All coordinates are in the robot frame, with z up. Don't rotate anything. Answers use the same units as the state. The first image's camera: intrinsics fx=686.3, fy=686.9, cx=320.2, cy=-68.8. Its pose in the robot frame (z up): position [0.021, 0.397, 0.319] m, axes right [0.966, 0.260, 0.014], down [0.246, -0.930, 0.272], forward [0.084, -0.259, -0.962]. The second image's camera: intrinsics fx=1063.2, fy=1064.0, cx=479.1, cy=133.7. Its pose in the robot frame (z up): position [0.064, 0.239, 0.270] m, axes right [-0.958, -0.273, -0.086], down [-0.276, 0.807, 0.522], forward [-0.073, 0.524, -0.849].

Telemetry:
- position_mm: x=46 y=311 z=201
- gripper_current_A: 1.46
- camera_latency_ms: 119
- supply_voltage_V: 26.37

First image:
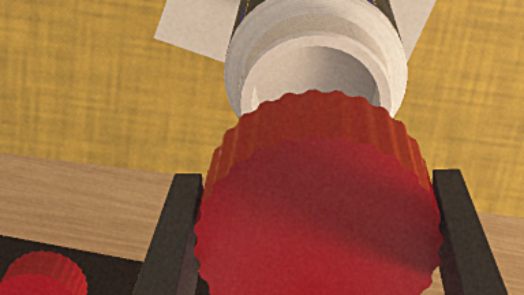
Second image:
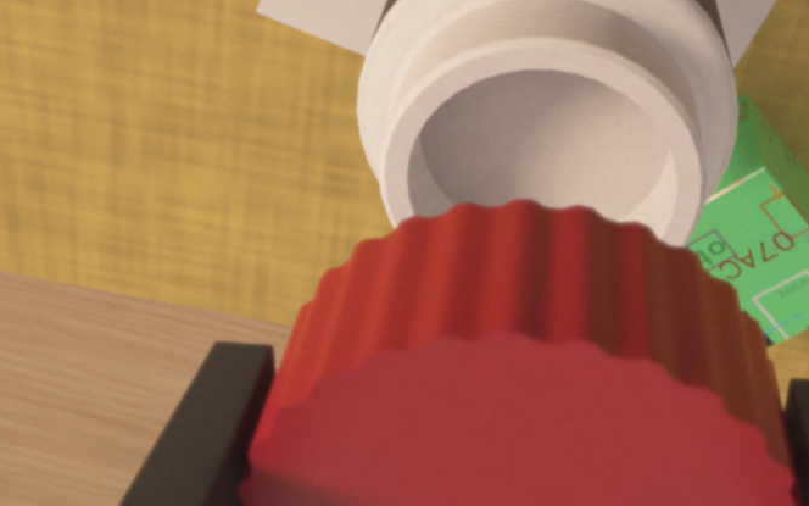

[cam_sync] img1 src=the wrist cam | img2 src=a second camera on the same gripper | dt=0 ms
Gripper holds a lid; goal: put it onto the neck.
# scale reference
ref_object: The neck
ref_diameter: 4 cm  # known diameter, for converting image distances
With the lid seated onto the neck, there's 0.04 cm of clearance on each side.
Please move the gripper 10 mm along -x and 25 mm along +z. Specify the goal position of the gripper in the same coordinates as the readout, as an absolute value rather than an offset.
x=36 y=311 z=226

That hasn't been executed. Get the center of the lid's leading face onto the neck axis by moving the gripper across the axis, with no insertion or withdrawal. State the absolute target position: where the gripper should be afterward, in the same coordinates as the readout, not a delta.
x=46 y=311 z=201
